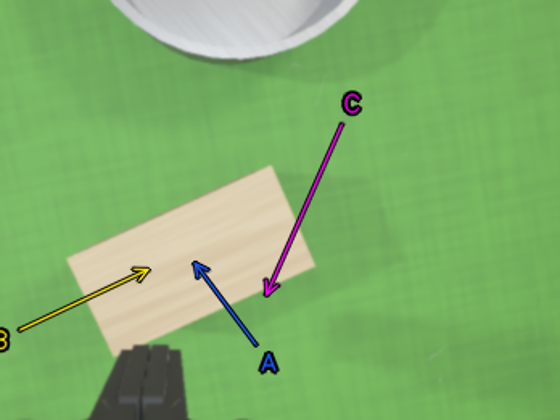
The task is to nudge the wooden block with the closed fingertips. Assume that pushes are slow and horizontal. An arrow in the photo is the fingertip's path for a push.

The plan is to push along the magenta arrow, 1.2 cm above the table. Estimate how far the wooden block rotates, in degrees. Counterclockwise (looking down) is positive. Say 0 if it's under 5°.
-37
